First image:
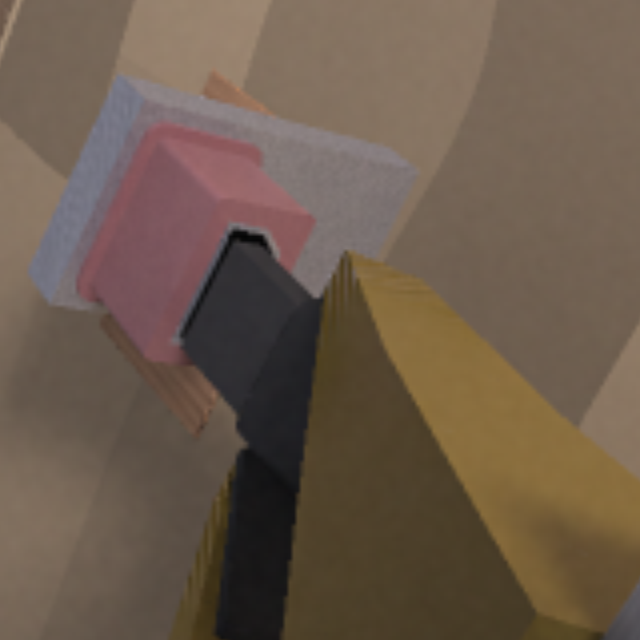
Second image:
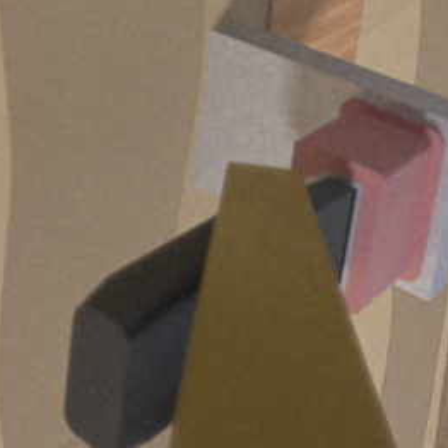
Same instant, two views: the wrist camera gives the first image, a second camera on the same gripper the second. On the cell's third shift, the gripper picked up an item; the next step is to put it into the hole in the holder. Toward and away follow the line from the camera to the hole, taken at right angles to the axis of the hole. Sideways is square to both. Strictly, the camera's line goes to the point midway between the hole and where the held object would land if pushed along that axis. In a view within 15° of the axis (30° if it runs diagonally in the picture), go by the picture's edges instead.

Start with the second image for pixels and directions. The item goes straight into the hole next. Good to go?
No. Shift the item 0.9 mm further from the camera. Then guide it straight in.
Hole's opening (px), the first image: (230, 288)
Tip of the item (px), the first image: (230, 297)
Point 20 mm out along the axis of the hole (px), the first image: (303, 366)
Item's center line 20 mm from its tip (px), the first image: (304, 377)
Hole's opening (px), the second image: (326, 226)
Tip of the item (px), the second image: (325, 225)
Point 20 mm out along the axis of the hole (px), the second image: (260, 273)
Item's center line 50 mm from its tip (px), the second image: (127, 359)
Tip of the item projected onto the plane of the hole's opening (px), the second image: (328, 223)
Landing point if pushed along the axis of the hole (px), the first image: (226, 293)
